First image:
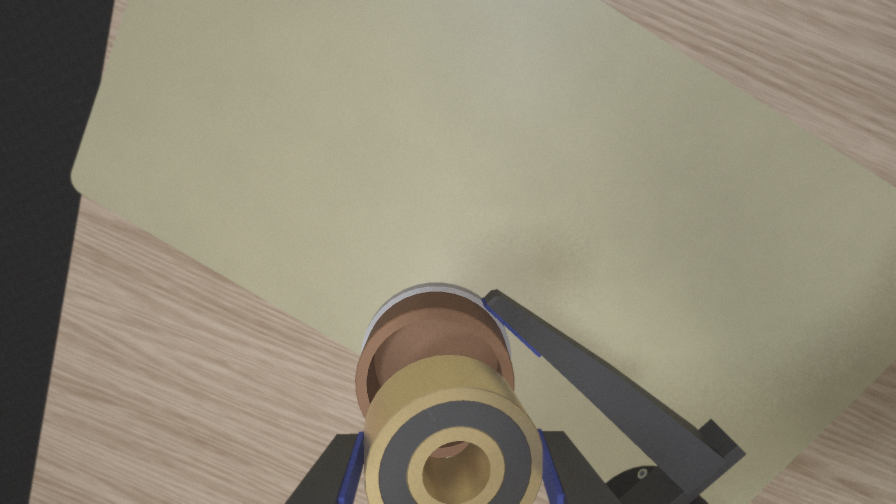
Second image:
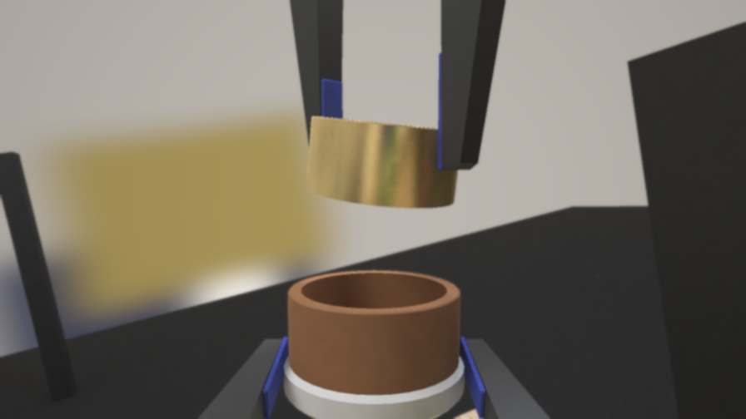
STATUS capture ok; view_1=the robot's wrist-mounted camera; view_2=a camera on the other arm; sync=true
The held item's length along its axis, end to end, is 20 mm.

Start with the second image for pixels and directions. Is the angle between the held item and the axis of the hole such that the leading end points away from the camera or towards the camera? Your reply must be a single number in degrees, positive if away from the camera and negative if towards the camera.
+7

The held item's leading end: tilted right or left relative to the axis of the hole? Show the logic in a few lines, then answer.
Leading end at (380, 192)
20 mm back along its center line: (387, 123)
If it were straight, that would be at (380, 123)
The difference has a component of 6.9 px right
At about 3.5 px/mm, that's 6.9 / 3.5 = 2.0 mm
Its rear end leans asin(2.0 / 20) = 6° that way, so its leading end points left
So: Left

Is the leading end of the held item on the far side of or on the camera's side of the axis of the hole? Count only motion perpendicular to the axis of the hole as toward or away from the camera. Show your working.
The second image: leading end at (380, 192), hole at (374, 287)
The first image: leading end at (444, 430), hole at (434, 385)
Let g be the gap along the axis, d the offset away from the second image's camera, and s the offset to the right in the second image
s ≈ 1.9 mm
In the second image it looks 27.4 mm out along the axis: 0.97 g + 0.24 d = 27.4
In the first image it looks 3.1 mm across the axis (right is positive): -0.74 d + 0.67 s = 3.1
Solving: g = 28.9 mm, d = -2.5 mm
So: Camera's side
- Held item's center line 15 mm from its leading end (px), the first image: (453, 461)
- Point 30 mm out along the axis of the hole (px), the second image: (374, 188)
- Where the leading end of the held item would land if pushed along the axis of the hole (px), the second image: (380, 289)
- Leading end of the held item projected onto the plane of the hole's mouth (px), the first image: (444, 386)
